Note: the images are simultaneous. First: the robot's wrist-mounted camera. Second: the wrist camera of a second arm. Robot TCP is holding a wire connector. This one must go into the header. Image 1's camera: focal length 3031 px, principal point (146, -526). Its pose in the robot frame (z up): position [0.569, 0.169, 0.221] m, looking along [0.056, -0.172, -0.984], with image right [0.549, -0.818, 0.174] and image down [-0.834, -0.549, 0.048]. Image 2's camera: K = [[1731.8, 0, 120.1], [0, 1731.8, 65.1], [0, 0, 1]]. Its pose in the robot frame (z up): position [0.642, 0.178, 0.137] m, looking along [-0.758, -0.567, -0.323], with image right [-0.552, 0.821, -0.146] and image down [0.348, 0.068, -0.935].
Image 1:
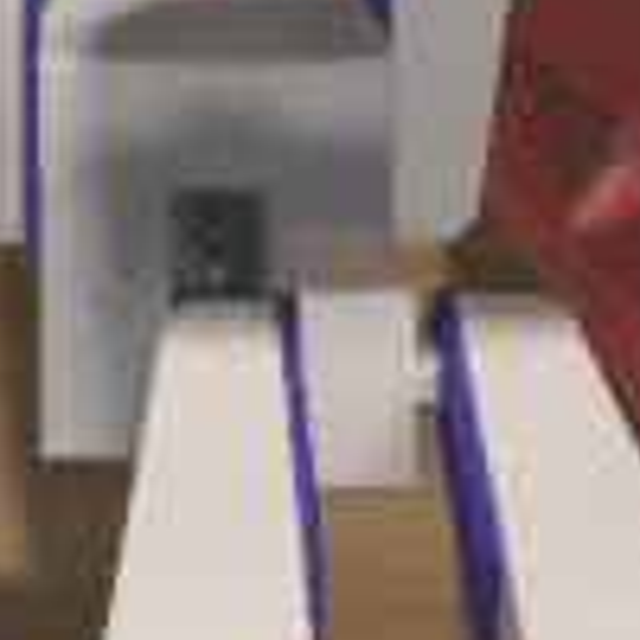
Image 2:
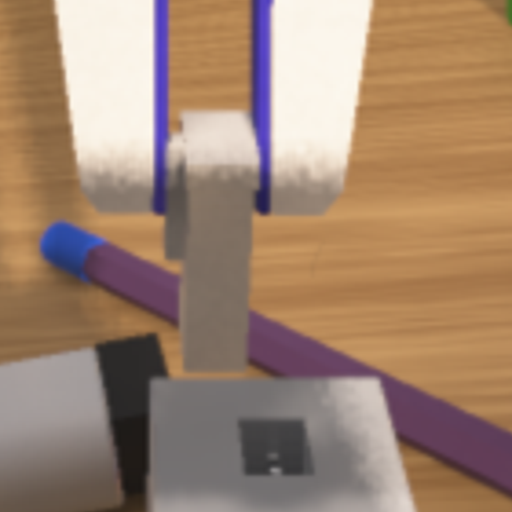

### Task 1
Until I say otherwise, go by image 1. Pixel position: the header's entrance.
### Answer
(218, 261)
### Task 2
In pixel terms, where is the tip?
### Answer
(329, 294)
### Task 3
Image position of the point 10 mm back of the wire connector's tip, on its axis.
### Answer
(345, 346)
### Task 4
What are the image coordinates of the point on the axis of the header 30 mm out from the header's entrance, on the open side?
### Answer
(254, 468)
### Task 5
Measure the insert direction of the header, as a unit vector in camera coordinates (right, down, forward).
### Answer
[-0.03, -0.04, 1.00]
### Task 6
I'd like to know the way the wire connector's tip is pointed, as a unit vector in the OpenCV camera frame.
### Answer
[-0.02, 0.03, 1.00]
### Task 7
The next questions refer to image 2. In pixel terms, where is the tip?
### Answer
(211, 348)
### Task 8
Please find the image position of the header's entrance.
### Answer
(275, 446)
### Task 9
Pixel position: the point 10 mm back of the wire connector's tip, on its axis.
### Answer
(216, 229)
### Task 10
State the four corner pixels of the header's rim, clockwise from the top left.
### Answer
(237, 419), (304, 419), (315, 475), (244, 475)
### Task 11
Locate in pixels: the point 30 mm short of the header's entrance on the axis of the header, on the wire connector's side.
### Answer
(288, 76)
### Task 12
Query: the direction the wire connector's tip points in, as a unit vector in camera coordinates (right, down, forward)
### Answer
[-0.01, 0.92, 0.40]
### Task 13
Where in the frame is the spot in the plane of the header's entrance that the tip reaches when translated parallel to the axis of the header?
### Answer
(209, 453)
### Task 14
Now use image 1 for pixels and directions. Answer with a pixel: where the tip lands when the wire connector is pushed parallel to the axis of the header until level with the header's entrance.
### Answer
(313, 241)
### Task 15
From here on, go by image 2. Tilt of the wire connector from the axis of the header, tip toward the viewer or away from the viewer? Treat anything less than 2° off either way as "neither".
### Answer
Away
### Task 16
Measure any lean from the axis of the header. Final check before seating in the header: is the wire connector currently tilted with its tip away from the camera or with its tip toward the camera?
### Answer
It is tilted with its tip 3° away from the camera.
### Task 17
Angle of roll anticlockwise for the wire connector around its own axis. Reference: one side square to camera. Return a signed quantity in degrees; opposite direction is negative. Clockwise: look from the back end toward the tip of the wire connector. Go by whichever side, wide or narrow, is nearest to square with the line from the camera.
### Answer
5
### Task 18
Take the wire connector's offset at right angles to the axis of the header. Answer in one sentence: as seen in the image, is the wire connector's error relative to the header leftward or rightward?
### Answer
Its error is leftward.
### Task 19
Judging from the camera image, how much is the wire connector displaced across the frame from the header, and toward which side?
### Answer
5.0 mm toward the left
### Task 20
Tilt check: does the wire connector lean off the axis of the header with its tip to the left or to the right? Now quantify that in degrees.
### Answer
1° left
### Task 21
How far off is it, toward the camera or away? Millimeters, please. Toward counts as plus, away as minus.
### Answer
+1.4 mm
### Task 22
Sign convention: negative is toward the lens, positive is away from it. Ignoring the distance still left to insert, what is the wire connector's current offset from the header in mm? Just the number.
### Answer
-1.4
